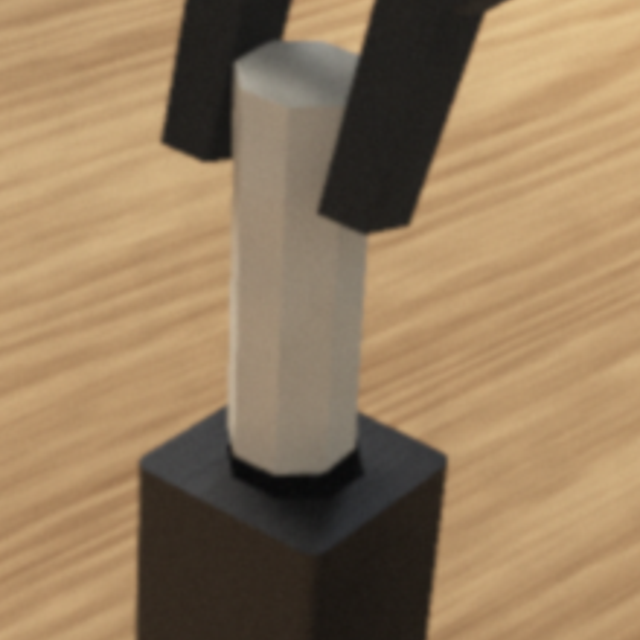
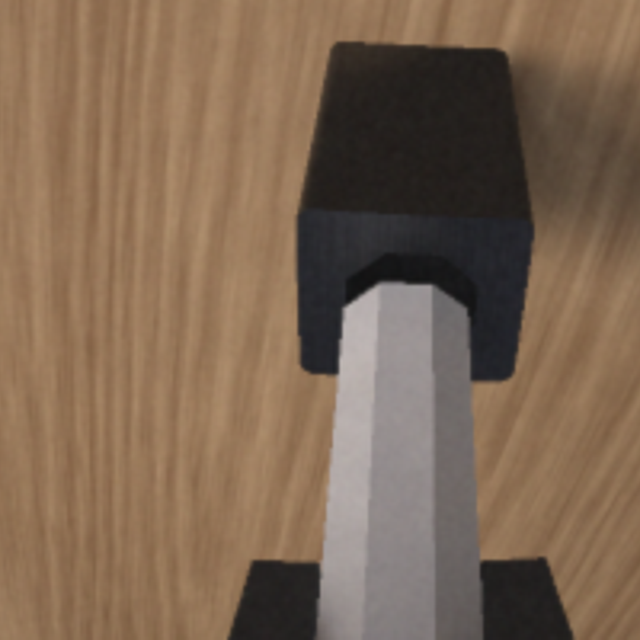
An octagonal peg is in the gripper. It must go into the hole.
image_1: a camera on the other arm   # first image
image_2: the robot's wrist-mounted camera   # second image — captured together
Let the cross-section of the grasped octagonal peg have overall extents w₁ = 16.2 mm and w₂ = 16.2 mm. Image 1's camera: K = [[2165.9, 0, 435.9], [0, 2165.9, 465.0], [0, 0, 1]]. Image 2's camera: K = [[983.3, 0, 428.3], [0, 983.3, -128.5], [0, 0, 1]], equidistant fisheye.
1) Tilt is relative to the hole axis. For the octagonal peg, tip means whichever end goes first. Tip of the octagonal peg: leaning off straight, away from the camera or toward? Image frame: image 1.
Away

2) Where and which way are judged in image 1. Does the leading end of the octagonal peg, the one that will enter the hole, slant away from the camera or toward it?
away

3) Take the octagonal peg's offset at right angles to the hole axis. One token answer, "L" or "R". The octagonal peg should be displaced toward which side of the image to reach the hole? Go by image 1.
R

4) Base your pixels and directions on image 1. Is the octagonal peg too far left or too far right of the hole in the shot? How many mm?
Left, 0.8 mm

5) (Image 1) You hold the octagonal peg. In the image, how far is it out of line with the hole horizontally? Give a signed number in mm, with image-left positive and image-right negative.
+0.8 mm
